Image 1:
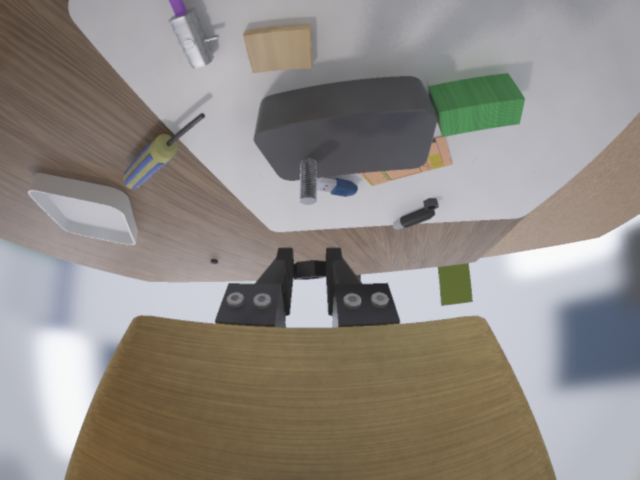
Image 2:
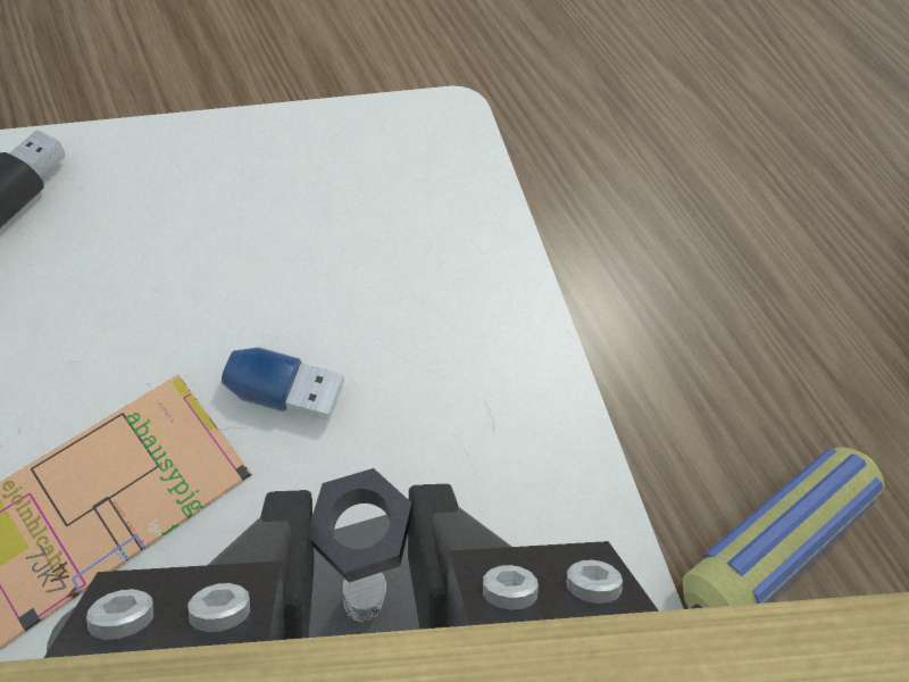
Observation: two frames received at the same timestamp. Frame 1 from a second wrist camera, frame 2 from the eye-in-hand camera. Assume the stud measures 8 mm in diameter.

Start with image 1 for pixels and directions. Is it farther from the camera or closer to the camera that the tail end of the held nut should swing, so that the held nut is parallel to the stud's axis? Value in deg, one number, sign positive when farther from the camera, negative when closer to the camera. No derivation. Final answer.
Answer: -3
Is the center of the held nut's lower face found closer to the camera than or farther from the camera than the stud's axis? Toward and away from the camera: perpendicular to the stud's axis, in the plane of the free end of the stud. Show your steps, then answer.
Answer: Leading end at (309, 262), stud at (308, 201)
Gap along the axis ≈ 27.3 mm
Pushed straight on, it lands at (309, 205)
Its miss has a component of 3.5 px farther from the camera
Scale that way ≈ 0.93 px/mm
Offset = 3.5 / 0.93 = 3.8 mm
So: farther
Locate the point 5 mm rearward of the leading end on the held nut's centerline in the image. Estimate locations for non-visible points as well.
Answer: (309, 274)
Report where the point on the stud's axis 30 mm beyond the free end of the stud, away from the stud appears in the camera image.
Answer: (307, 267)
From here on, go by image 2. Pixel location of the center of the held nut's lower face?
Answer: (363, 531)
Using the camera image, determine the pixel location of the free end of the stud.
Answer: (364, 586)
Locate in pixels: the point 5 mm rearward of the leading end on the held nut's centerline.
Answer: (360, 522)
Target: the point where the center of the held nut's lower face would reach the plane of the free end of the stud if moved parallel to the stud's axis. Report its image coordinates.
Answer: (361, 564)
